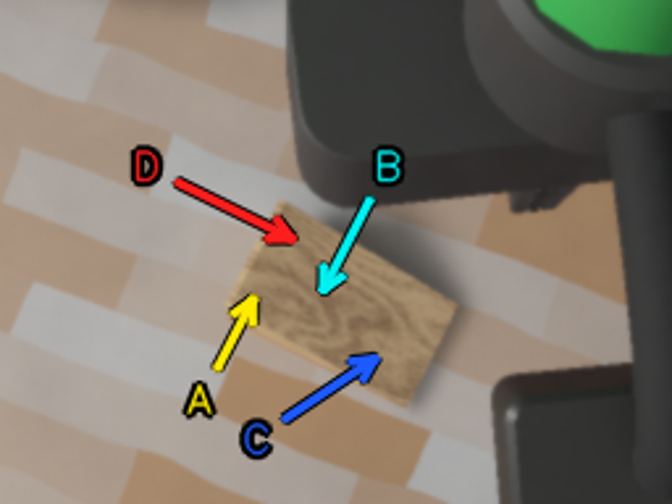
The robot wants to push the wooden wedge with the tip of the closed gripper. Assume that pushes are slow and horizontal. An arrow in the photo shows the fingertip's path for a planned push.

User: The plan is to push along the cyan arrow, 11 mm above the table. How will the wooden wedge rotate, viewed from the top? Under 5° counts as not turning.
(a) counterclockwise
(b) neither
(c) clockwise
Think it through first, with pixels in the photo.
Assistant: The push goes from (369, 200) to (323, 290).
In the photo, it goes mostly down.
The center of mass is at (319, 295).
The push's line passes through the center of mass.
Pushing down, through the center of mass, slides it with almost no turn.
Answer: b
